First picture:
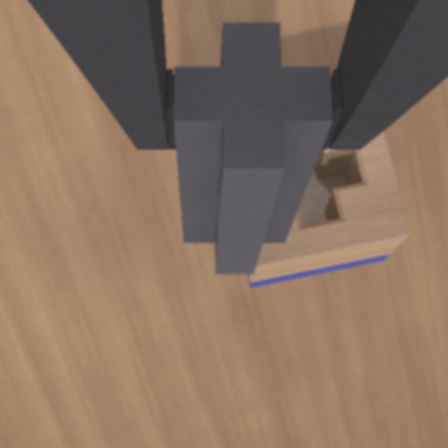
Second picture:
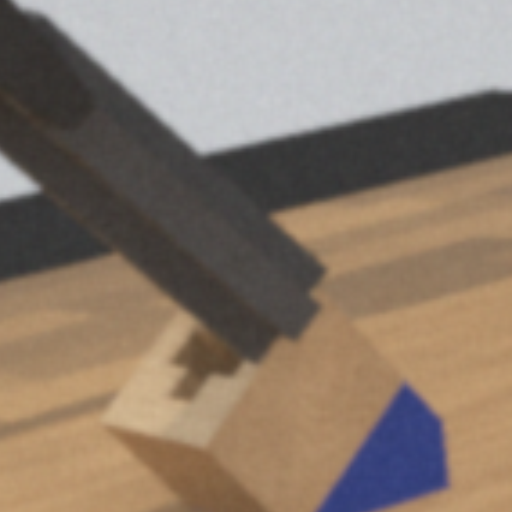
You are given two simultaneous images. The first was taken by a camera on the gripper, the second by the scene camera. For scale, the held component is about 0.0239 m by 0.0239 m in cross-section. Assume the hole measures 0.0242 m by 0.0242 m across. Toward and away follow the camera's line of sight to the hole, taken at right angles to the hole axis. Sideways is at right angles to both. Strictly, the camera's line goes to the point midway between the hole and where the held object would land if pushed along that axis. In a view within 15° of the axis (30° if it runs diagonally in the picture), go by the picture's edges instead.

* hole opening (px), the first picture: [310, 173]
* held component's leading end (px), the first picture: [233, 224]
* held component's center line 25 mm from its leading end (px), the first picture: [238, 194]
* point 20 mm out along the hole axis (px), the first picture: [315, 152]
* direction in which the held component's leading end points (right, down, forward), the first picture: [0.00, 0.29, 0.96]
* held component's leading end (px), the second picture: [282, 312]
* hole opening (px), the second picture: [210, 351]
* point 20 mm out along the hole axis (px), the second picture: [149, 289]
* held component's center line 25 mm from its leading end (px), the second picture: [196, 237]
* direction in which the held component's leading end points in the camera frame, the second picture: [0.65, 0.56, 0.51]
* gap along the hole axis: 4.2 mm
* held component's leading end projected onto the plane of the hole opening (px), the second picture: [295, 325]
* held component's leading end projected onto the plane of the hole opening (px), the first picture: [234, 227]
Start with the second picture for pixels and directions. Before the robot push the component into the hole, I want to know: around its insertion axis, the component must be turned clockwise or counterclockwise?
Counterclockwise
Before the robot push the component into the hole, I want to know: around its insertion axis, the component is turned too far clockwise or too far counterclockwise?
Too far clockwise
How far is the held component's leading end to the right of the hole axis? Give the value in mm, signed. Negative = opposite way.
15.9
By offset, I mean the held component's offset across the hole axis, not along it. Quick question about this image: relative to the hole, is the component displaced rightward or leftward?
It's displaced rightward.
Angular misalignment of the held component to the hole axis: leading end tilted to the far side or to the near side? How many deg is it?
3 degrees to the near side
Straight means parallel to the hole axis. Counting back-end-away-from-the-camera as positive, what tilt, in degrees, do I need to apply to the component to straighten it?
-3 degrees
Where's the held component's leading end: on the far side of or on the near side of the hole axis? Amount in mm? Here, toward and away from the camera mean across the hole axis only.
16.3 mm to the near side
